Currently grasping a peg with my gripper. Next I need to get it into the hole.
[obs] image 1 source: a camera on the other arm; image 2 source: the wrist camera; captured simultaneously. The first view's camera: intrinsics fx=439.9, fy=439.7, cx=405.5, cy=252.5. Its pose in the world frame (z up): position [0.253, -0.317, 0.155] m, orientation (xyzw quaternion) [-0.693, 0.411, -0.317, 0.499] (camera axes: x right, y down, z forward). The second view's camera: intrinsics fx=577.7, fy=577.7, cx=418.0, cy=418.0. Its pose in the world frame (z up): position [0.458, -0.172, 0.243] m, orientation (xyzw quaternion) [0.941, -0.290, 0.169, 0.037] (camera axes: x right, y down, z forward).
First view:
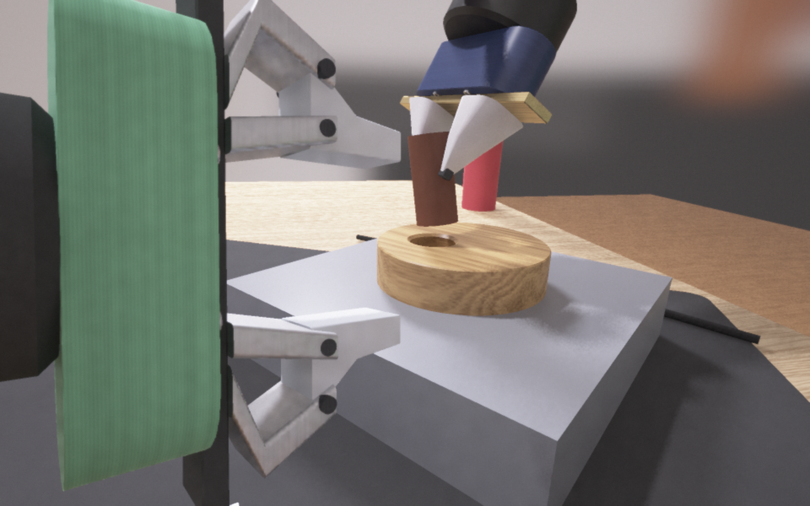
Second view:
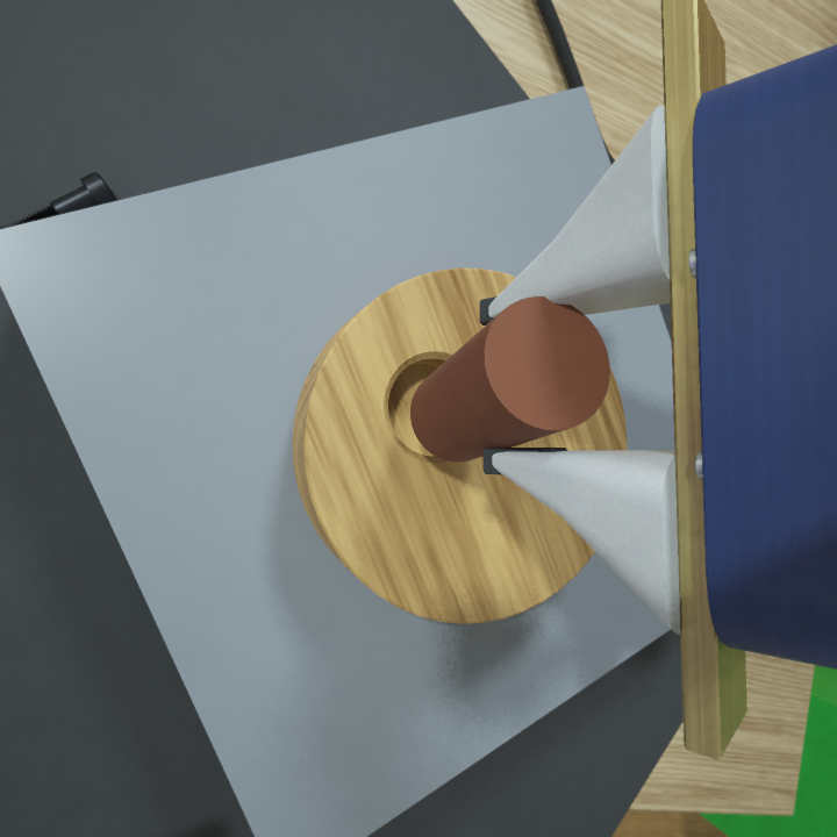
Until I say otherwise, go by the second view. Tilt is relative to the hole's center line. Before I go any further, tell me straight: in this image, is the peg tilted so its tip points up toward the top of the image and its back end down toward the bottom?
No
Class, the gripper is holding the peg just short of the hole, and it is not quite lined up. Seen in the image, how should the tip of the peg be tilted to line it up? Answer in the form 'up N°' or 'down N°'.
up 9°
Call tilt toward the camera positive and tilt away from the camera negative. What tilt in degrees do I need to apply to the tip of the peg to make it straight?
+3°
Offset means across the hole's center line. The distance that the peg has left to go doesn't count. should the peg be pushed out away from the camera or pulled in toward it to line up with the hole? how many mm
pulled in toward the camera, 0.6 mm
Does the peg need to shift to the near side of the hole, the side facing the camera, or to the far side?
near
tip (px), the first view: [437, 222]
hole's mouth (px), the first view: [432, 239]
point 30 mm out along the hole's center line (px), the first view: [435, 196]
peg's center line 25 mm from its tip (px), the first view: [433, 185]
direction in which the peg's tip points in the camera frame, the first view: [0.11, 0.97, 0.20]
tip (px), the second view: [455, 415]
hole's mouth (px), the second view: [437, 406]
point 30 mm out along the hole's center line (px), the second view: [478, 401]
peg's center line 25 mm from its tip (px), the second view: [487, 397]
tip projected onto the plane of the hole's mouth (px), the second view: [440, 416]
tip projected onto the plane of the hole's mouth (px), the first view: [436, 240]
